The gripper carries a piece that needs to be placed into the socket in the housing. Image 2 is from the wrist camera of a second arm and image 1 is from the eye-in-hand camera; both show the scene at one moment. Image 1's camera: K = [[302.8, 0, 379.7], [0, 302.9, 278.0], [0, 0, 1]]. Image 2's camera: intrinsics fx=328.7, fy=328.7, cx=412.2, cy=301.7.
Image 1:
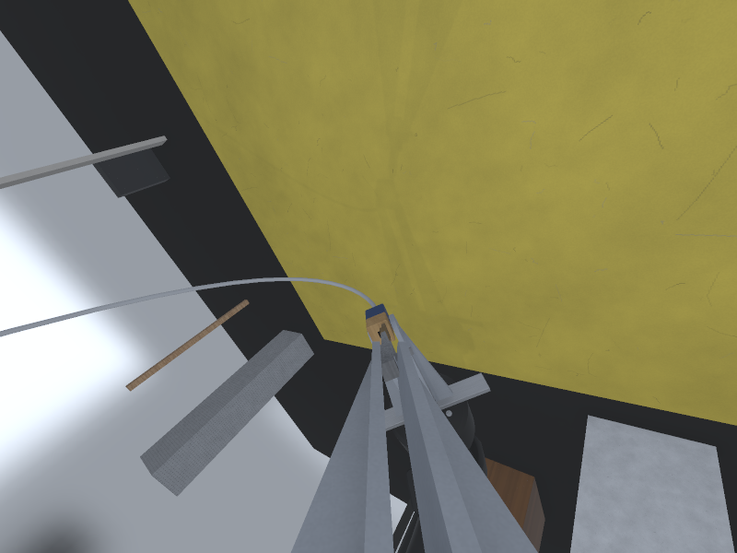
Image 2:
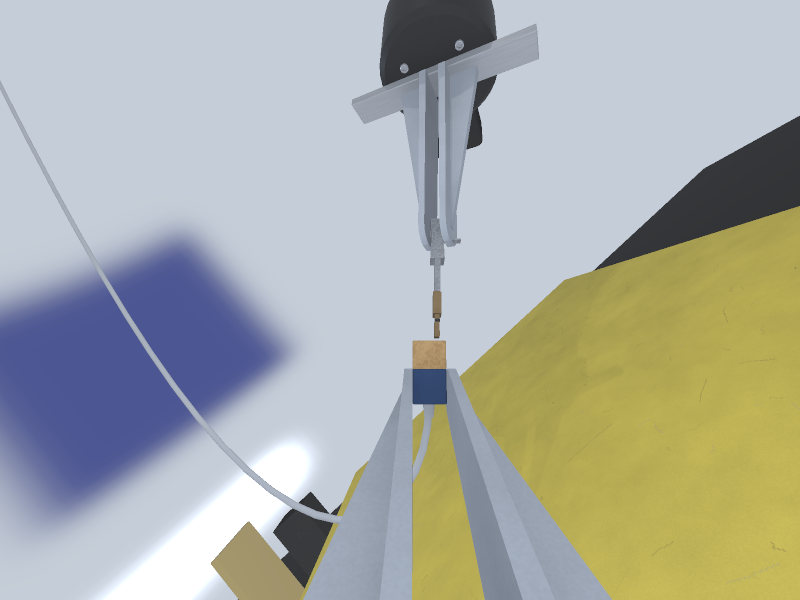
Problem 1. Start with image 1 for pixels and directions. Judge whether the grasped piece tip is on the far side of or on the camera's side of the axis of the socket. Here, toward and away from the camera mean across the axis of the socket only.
camera's side

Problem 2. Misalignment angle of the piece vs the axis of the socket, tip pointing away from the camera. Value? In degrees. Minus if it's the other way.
12

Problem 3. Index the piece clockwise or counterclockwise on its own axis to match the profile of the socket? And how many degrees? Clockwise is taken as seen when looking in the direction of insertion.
Can't tell exactly from this view: somewhere between 26° clockwise and 12° counterclockwise. A closer look or another angle would help.

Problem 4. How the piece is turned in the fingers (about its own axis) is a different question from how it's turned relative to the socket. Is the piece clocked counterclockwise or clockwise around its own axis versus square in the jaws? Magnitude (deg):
Can't tell exactly from this view: probably between 3° clockwise and 35° counterclockwise. I'd look again from closer, or from another side.

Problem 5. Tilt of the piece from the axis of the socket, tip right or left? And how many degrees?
right, 1°
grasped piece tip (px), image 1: (384, 326)
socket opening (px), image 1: (381, 334)
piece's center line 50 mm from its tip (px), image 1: (388, 361)
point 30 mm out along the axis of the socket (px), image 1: (385, 364)
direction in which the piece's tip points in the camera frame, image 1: [-0.02, -0.14, 0.99]
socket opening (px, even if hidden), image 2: (428, 341)
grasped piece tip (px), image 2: (436, 337)
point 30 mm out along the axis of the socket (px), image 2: (427, 271)
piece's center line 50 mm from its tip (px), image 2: (437, 237)
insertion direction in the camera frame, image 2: [0.00, 0.99, -0.16]
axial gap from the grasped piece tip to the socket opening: 2 mm
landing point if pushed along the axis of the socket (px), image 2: (436, 341)
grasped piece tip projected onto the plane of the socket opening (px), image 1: (384, 325)

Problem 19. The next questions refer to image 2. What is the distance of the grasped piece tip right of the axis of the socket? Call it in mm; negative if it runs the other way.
4

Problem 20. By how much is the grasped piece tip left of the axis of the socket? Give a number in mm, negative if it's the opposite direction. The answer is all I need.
-4
